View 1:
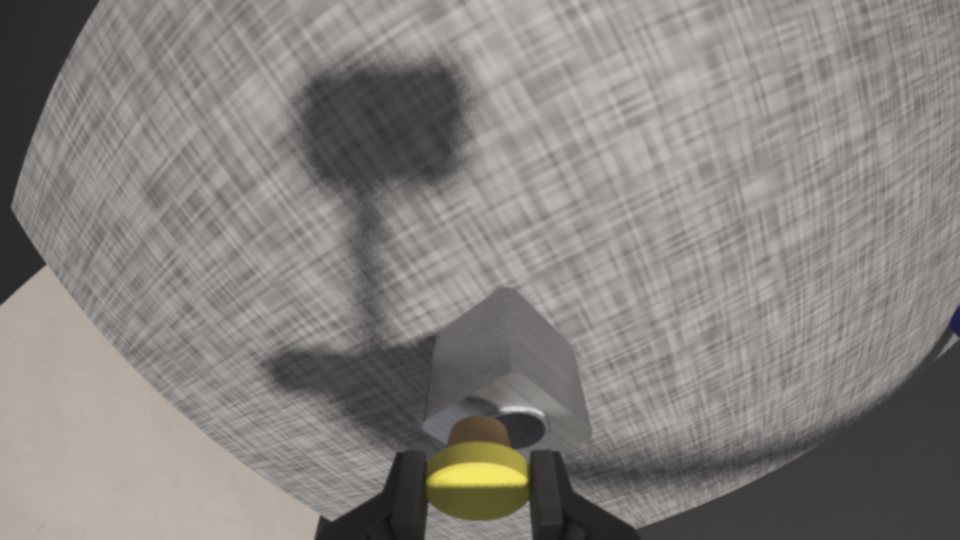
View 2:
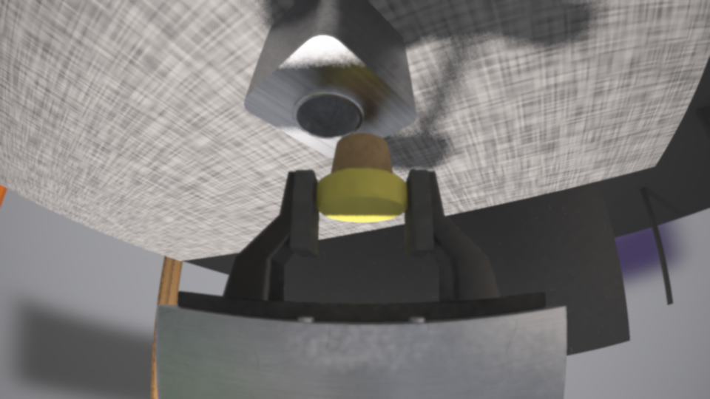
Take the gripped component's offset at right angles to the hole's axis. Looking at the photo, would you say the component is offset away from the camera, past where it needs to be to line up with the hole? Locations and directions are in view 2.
Yes
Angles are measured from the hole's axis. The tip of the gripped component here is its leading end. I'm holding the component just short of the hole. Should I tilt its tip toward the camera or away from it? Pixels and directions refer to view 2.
Away from the camera.
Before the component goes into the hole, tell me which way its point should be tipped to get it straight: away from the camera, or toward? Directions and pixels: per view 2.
Away
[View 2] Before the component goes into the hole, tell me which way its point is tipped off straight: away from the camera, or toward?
Toward
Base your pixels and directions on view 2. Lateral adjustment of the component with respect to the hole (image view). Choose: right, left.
Left
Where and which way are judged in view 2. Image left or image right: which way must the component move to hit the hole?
Image left
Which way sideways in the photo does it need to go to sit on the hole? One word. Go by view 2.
left
